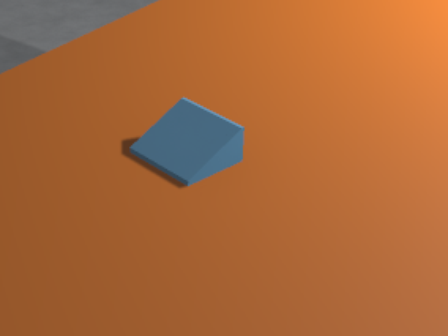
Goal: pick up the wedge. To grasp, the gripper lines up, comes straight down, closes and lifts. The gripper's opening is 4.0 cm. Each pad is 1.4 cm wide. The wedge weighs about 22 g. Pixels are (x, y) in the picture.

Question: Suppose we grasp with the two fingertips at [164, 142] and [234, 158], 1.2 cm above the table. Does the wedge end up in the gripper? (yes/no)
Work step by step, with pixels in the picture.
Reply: Way in: clear.
The fingers overlap it by 0.4 cm from their tips.
They meet a corner or a slope.
That's too steep for friction to hold.
Answer: no
